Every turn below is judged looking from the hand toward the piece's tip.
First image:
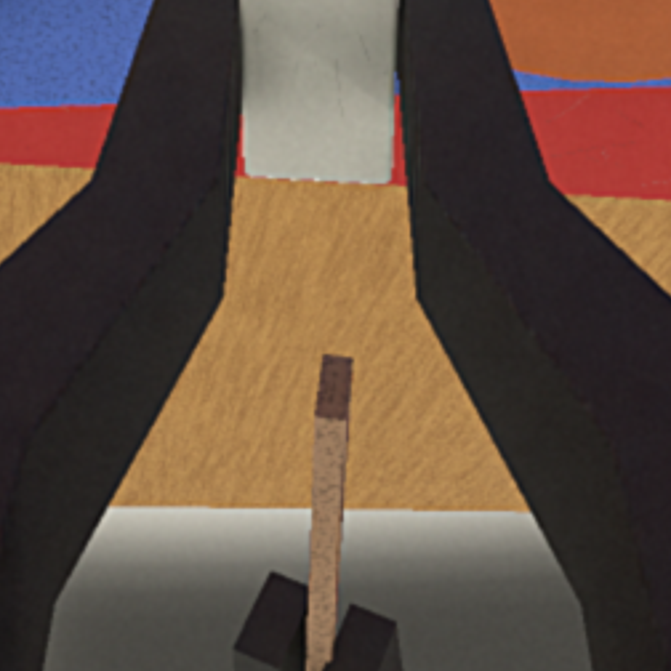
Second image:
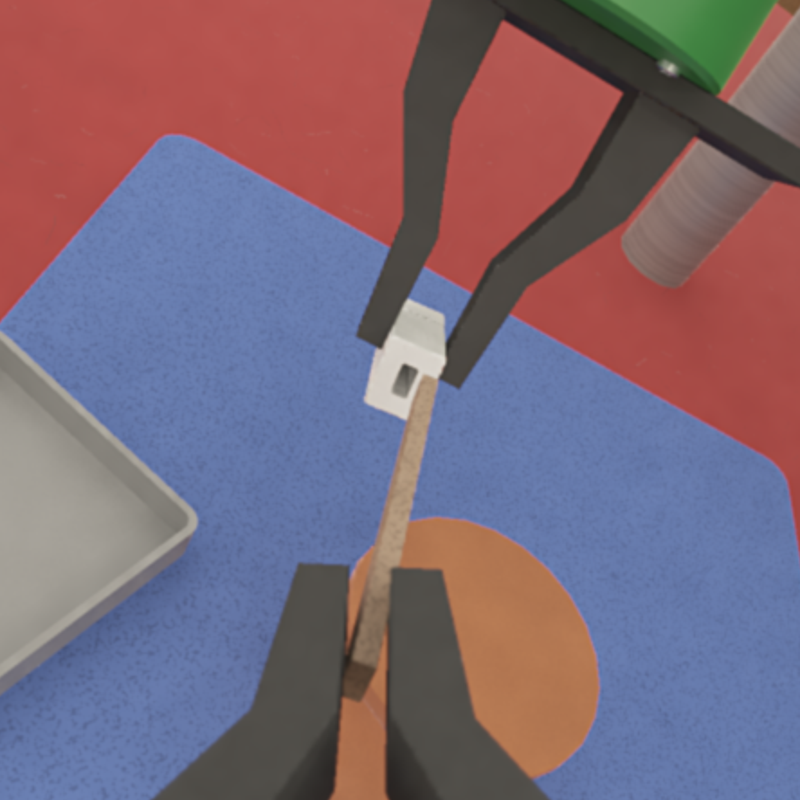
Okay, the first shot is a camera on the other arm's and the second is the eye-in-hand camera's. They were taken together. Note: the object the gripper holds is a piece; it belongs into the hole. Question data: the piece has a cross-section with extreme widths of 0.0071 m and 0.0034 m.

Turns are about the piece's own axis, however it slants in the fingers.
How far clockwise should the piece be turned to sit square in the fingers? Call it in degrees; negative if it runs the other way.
-16
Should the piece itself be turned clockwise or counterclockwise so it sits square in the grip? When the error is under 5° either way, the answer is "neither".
counterclockwise
